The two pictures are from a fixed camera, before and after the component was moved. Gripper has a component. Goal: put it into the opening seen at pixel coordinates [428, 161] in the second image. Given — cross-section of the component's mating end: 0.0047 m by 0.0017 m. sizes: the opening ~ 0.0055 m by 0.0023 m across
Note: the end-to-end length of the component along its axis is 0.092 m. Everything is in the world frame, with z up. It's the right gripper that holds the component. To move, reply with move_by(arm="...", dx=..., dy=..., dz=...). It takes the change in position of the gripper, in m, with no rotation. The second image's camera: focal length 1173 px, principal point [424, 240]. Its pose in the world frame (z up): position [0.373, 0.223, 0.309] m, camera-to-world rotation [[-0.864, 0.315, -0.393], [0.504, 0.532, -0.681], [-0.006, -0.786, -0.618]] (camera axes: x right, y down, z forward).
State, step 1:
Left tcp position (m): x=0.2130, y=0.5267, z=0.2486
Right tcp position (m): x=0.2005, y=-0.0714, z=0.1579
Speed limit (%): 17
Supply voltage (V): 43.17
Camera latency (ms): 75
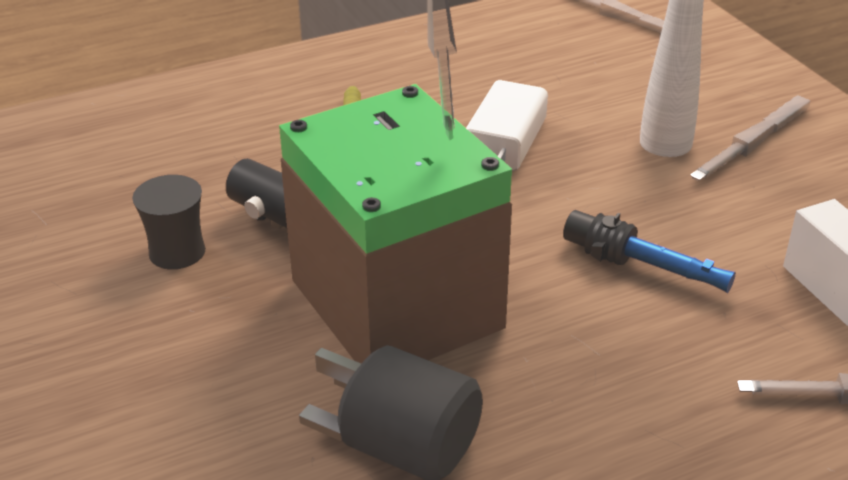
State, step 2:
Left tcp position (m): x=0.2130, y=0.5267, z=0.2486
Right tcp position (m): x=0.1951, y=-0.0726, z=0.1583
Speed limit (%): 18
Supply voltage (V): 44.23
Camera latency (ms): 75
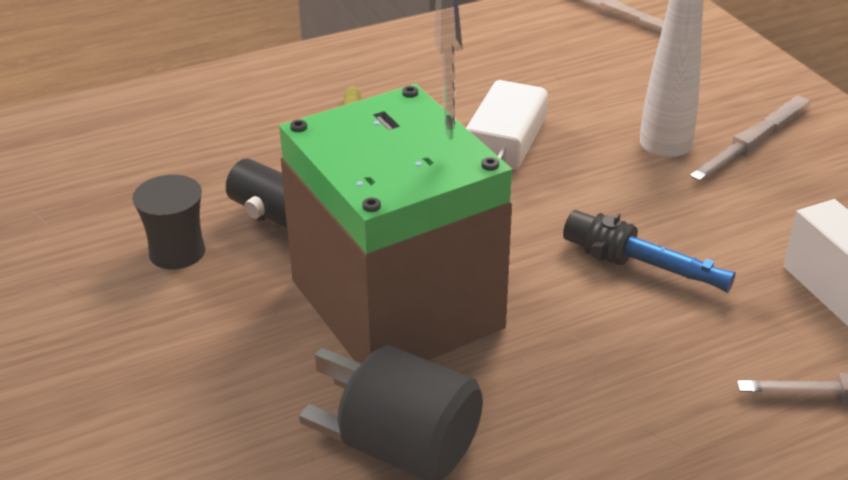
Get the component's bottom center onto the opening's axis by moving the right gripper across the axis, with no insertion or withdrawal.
move_by(arm="right", dx=0.0086, dy=-0.0001, dz=0.0000)
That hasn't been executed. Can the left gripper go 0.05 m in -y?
move_by(arm="left", dx=0.0000, dy=-0.0500, dz=0.0000)
